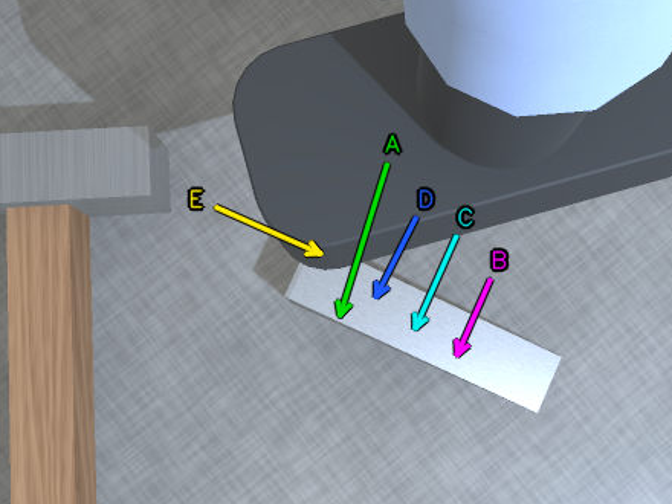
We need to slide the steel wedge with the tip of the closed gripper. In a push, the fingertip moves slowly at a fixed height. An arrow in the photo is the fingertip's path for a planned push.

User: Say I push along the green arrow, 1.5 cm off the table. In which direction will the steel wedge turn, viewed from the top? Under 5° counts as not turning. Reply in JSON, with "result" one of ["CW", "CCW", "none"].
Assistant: {"result": "CCW"}
